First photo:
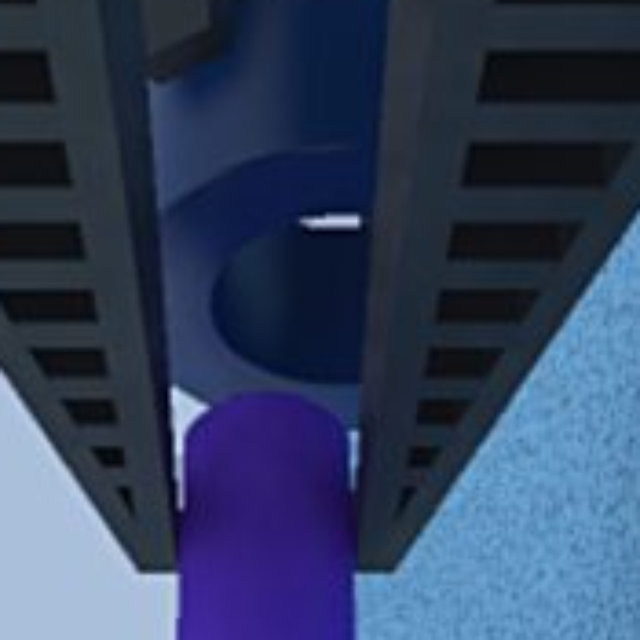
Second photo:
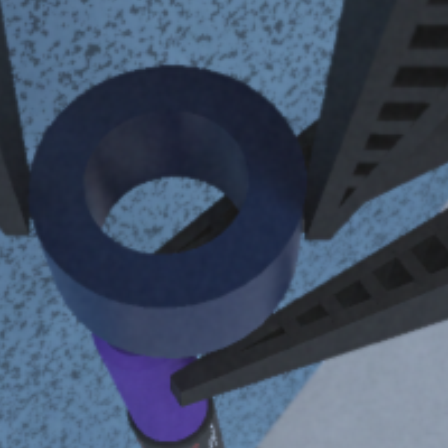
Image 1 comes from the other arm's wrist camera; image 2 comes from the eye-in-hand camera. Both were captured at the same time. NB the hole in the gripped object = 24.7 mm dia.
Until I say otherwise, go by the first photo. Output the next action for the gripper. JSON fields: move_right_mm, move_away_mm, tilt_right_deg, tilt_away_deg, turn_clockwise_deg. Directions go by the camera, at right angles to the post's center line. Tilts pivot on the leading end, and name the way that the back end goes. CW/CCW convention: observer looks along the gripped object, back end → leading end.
{"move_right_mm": -7.3, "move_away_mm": 11.6, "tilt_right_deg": 0, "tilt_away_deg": 3, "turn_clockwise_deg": 0}
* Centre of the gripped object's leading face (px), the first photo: (341, 307)
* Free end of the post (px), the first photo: (266, 430)
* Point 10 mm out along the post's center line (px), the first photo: (266, 350)
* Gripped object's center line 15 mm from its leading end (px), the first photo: (339, 183)
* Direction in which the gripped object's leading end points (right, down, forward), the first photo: [0.00, 0.89, -0.45]
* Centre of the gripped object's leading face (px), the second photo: (173, 241)
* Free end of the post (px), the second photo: (137, 321)
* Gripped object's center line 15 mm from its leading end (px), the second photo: (167, 197)
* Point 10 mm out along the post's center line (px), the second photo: (128, 299)
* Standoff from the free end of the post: 5.3 mm
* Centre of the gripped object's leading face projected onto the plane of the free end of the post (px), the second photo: (176, 254)
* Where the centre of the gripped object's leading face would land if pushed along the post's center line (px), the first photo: (343, 351)

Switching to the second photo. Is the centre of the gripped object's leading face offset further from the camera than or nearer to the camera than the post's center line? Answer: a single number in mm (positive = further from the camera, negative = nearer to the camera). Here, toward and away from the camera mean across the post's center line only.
9.7

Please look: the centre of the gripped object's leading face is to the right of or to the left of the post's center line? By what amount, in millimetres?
9.6 mm right

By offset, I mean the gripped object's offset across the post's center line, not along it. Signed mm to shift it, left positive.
9.6 mm
